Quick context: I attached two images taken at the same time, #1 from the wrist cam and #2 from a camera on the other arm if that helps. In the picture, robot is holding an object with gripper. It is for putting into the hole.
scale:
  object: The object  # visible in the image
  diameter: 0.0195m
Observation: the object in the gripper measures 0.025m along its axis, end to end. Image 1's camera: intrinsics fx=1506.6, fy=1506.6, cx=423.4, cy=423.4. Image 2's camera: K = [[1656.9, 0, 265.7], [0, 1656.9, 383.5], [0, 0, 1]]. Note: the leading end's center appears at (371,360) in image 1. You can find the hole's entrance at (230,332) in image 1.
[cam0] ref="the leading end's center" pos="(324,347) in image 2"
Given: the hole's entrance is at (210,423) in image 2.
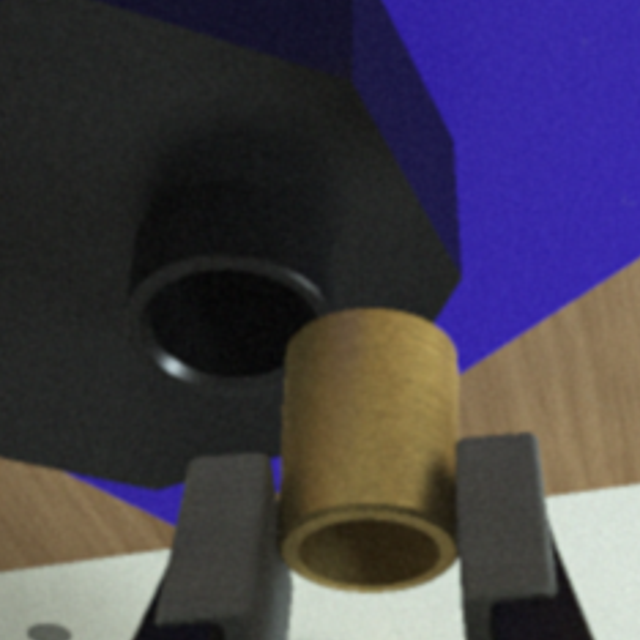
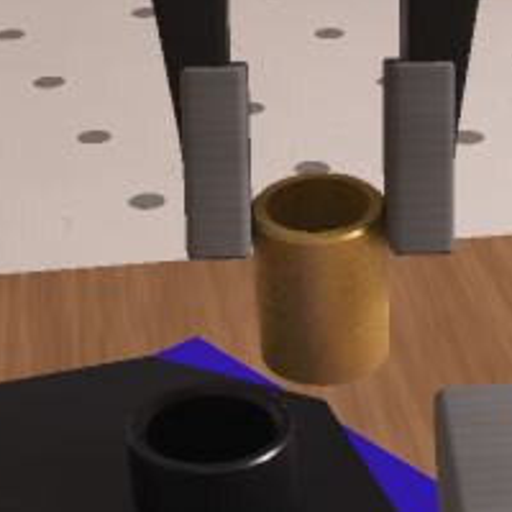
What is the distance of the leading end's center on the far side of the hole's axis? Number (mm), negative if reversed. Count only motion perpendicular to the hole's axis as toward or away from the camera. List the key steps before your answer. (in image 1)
Image 1: leading end at (371,360), hole at (230,332)
Image 2: leading end at (324,347), hole at (210,423)
Let g be the gap along the axis, d the offset away from image 1's camera, and s the offset to the right in image 1
s ≈ 16.7 mm
In image 1 it looks 2.1 mm out along the axis: 0.75 g + 0.66 d - 0.04 s = 2.1
In image 2 it looks 10.5 mm out along the axis: 0.84 g - 0.53 d - 0.13 s = 10.5
Solving: g = 10.3 mm, d = -7.5 mm
So: -7.5
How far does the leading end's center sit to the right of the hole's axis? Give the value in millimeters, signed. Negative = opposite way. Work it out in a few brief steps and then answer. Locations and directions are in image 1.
Leading end at (371,360), hole at (230,332)
Gap along the axis ≈ 10.3 mm
Pushed straight in, it lands at (371,295)
Its miss has a component of 139.2 px right
Scale that way ≈ 8.36 px/mm
Offset = 139.2 / 8.36 = 16.7 mm
So: 16.7
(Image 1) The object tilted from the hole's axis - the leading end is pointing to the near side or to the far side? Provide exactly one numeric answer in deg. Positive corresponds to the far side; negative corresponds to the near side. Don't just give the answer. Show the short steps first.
If it were straight, the object would be seen about 49° from end-on
It's seen about 55° from end-on
Its back end leans 55 - 49 = 6° to the far side, so its leading end points to the near side
So: -6
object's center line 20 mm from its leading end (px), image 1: (369,512)
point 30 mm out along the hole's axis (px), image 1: (217,537)
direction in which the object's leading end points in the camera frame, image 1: [-0.01, -0.84, 0.55]
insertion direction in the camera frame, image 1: [-0.03, -0.78, 0.62]
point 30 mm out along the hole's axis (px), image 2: (199,247)
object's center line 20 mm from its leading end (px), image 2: (319,234)
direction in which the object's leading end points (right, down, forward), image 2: [0.06, 0.80, 0.60]
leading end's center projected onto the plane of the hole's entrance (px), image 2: (325,404)
